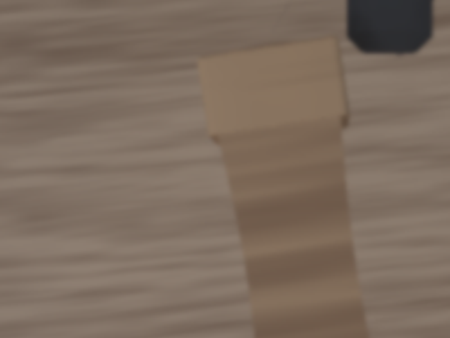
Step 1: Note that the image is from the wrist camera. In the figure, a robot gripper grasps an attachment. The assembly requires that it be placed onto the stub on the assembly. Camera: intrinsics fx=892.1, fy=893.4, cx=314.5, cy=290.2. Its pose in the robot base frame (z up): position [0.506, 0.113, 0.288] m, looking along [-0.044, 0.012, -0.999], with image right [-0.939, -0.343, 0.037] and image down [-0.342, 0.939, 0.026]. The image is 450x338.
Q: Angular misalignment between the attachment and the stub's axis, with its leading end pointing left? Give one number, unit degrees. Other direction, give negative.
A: 9
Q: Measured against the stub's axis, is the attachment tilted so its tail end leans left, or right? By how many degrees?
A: right, 9°
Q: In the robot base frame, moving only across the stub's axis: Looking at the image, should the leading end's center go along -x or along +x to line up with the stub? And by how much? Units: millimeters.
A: -x, 13 mm
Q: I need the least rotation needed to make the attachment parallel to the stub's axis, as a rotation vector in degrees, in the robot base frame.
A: [-1, -1, -9]
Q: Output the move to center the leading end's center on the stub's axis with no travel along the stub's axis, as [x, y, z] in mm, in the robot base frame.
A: [-13.3, -4.8, -2.9]
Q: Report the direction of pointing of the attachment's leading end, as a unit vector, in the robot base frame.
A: [0.48, -0.88, 0.02]
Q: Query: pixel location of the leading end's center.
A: (270, 57)
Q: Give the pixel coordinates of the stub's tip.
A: (389, 51)
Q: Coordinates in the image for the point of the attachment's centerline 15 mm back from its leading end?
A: (290, 186)
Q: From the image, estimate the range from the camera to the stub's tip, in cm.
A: 11.1 cm
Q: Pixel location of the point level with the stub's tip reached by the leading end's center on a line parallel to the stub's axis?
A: (270, 44)
